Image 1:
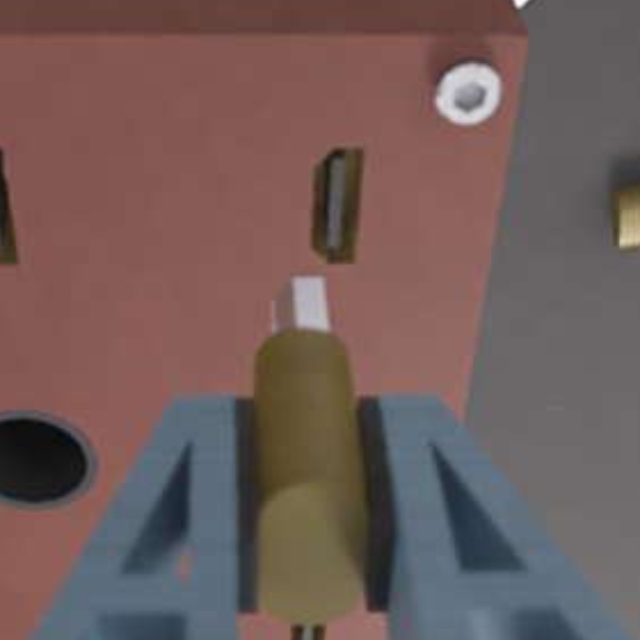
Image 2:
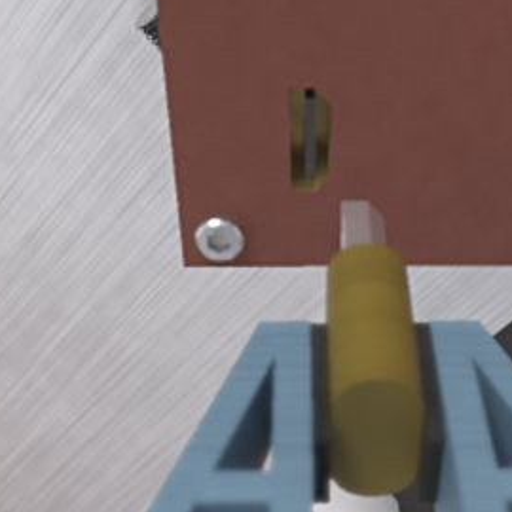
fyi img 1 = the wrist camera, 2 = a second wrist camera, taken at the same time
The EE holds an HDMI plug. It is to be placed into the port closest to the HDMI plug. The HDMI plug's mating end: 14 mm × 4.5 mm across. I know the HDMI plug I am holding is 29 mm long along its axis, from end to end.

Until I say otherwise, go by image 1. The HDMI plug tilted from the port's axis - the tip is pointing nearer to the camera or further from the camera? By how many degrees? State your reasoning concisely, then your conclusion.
If it were straight, the HDMI plug would be seen about 38° from end-on
It's seen about 36° from end-on
Its tail end leans 38 - 36 = 2° nearer to the camera, so its tip points further from the camera
=> 2° further
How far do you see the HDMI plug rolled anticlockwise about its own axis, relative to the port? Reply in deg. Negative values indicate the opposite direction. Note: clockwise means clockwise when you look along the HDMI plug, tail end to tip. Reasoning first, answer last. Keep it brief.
Across its tip, its midline runs from (272, 338) to (319, 338)
Matched to the port, that would run from (272, 338) to (319, 338)
So it's rolled about 0°
=> 0
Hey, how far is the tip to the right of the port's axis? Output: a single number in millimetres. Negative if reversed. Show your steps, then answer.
Tip at (295, 338), port at (336, 208)
Gap along the axis ≈ 24.1 mm
Pushed straight in, it lands at (286, 202)
Its miss has a component of 49.3 px to the left
Scale that way ≈ 9.14 px/mm
Offset = 49.3 / 9.14 = 5.4 mm
=> -5.4
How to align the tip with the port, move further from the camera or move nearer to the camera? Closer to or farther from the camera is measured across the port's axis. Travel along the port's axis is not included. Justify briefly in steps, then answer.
Image 1: tip at (295, 338), port at (336, 208)
Image 2: tip at (361, 251), port at (310, 141)
Let g be the gap along the axis, d the offset away from image 1's camera, and s the offset to the right in image 1
s ≈ -5.4 mm
In image 1 it looks 11.6 mm out along the axis: 0.54 g + 0.84 d + 0.03 s = 11.6
In image 2 it looks 12.2 mm out along the axis: 0.47 g - 0.87 d + 0.1 s = 12.2
Solving: g = 24.2 mm, d = -1.6 mm
=> Further
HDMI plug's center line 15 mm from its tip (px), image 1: (303, 439)
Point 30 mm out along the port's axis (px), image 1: (357, 383)
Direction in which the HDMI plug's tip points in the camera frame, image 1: [-0.02, -0.69, 0.73]
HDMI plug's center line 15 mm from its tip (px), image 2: (367, 339)
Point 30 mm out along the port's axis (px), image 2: (312, 277)
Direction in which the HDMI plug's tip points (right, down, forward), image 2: [-0.03, -0.71, 0.70]
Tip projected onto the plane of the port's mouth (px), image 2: (352, 146)
